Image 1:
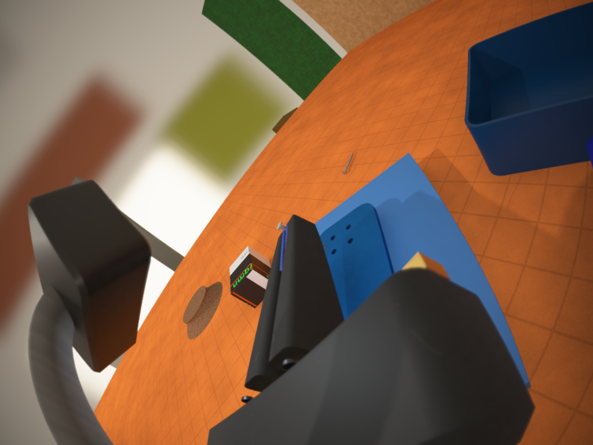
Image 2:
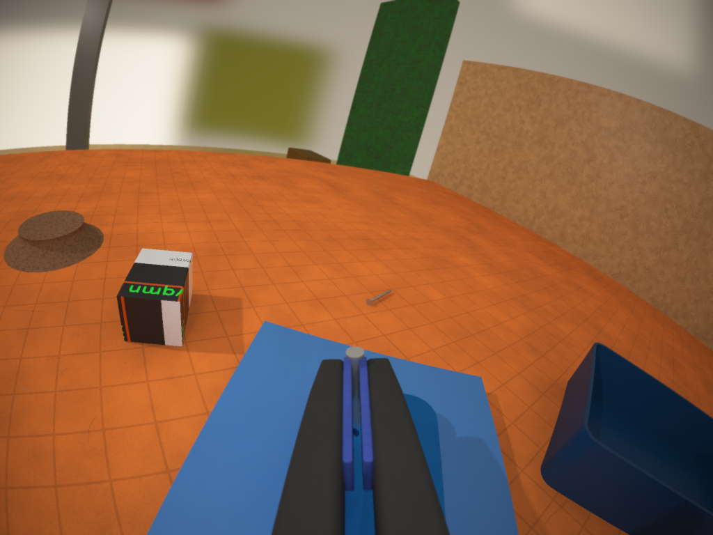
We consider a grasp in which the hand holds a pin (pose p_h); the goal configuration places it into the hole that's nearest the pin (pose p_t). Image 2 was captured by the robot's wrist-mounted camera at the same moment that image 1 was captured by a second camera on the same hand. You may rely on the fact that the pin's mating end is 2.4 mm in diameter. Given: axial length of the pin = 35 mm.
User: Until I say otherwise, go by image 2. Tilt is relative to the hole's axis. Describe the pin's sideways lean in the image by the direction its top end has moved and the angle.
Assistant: Left, 15°

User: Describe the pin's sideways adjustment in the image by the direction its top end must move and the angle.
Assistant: Right, 15°

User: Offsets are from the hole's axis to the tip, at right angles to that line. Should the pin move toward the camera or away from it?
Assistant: away

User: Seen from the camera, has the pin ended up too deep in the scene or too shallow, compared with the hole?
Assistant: Too shallow
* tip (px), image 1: (329, 248)
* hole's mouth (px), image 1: (333, 251)
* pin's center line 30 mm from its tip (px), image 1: (286, 229)
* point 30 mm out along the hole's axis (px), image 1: (300, 224)
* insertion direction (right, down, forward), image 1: [0.71, 0.58, 0.40]
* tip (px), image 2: (356, 427)
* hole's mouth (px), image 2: (353, 432)
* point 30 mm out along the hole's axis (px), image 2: (378, 377)
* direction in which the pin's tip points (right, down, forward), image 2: [0.02, 0.91, 0.40]
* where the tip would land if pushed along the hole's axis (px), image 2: (353, 434)
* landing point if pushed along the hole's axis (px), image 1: (334, 252)
